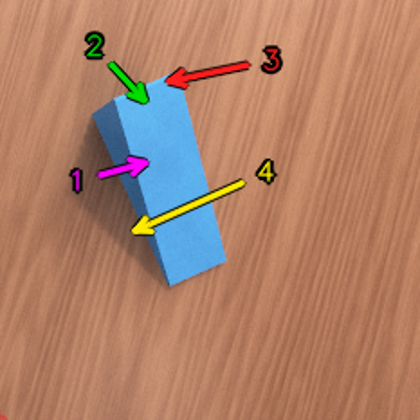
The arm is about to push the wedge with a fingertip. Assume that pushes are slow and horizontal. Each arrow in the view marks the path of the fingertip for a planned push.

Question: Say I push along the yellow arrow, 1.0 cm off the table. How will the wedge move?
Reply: It slides, and turns clockwise by about 45° (seen from above).

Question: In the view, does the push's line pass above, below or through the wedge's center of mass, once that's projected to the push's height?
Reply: Below it

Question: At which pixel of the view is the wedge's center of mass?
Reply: [156, 159]

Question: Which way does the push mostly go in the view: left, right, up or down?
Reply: left

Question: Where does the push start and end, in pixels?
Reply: From [242, 183] to [135, 230]
